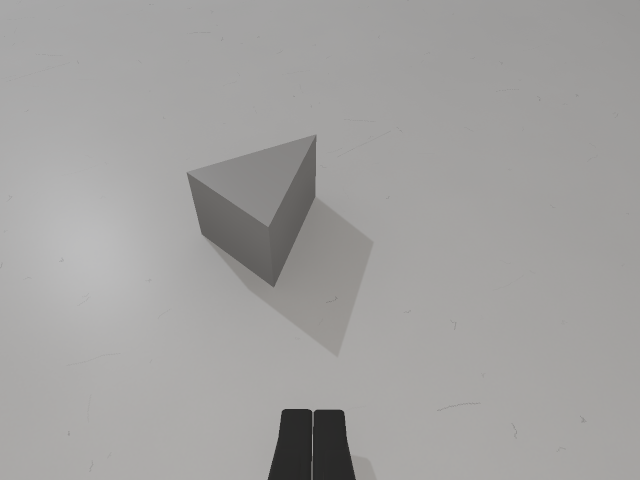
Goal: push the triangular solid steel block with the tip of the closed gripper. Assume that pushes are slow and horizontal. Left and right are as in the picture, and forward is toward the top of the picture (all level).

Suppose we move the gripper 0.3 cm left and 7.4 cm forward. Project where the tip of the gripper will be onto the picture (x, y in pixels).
(306, 203)

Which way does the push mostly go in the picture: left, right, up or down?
up

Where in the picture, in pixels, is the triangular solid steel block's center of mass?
(261, 208)

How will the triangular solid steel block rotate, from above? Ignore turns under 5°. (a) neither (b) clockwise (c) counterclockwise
c
